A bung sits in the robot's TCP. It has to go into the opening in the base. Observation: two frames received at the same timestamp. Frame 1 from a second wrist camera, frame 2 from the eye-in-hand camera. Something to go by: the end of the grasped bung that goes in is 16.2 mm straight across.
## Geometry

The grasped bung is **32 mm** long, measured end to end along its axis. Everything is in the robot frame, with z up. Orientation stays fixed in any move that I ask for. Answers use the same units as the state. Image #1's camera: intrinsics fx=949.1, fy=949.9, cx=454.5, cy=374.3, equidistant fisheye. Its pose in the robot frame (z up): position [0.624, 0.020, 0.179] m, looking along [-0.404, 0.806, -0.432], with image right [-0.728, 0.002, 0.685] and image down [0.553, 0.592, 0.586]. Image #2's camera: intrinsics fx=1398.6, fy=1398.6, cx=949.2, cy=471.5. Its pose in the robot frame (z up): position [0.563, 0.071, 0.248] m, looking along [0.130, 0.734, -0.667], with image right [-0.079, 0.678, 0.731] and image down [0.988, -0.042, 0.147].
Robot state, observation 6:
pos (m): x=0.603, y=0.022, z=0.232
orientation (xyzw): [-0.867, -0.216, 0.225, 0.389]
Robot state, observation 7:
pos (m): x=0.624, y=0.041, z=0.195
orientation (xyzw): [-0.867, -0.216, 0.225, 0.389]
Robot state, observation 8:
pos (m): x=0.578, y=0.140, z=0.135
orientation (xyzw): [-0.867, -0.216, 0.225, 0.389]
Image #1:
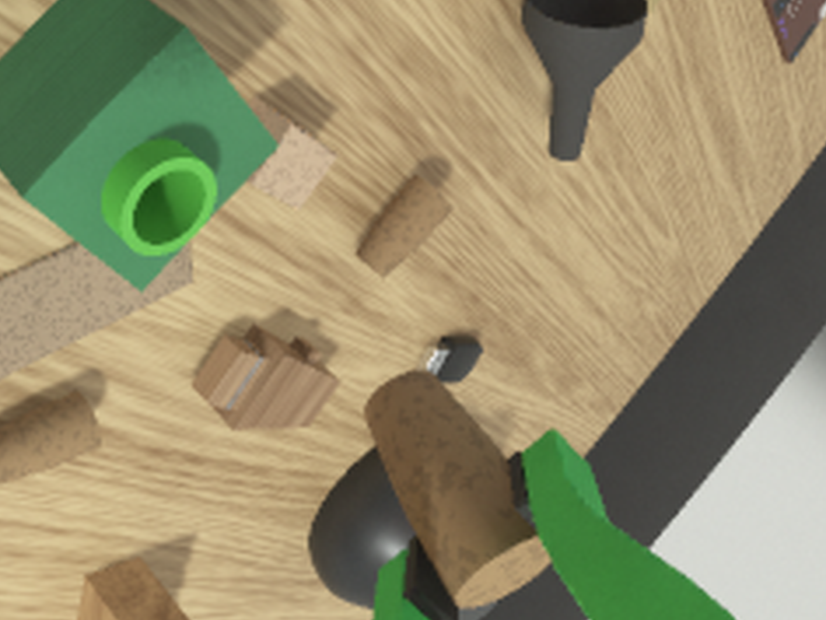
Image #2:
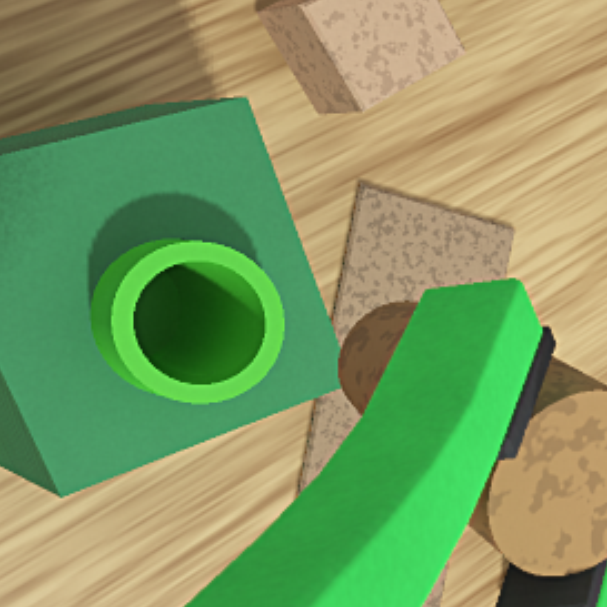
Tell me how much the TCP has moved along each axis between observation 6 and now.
x=-0.025, y=0.118, z=-0.097

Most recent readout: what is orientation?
[-0.867, -0.216, 0.225, 0.389]
